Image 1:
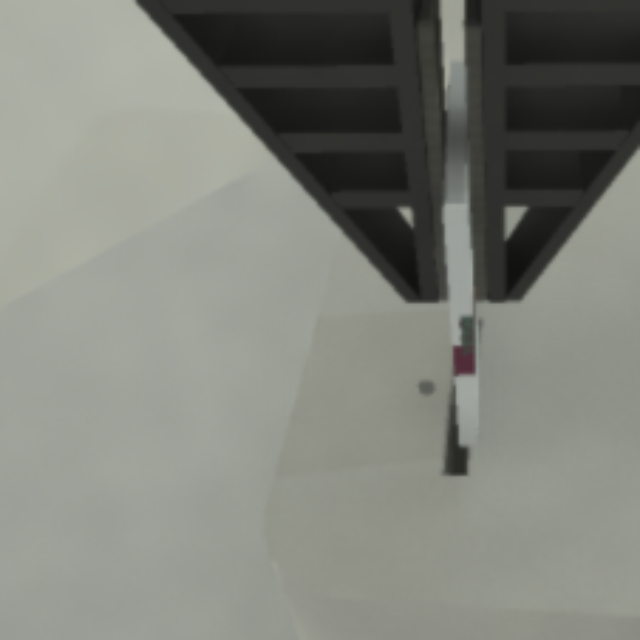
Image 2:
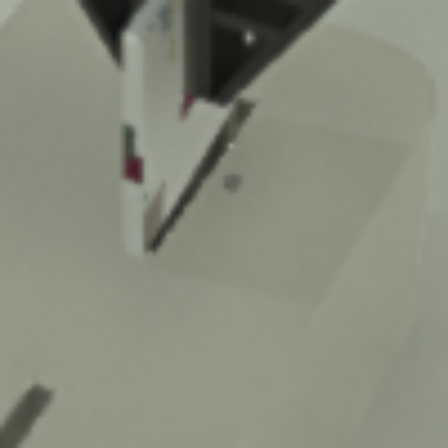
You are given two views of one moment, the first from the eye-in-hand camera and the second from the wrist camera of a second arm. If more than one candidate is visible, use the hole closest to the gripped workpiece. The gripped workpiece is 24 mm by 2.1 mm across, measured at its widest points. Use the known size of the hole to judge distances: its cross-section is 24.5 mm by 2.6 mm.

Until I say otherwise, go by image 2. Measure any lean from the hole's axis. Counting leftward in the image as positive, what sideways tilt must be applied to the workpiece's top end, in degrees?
2°
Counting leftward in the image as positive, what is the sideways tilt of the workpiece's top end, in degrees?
-2°
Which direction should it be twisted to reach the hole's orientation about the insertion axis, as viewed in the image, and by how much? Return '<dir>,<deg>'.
clockwise,4
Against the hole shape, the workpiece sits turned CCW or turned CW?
CCW
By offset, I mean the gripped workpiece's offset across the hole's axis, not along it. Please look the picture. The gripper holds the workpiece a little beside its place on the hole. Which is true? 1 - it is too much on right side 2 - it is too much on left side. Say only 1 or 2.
2
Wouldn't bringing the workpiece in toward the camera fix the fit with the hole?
No
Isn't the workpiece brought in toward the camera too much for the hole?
Yes
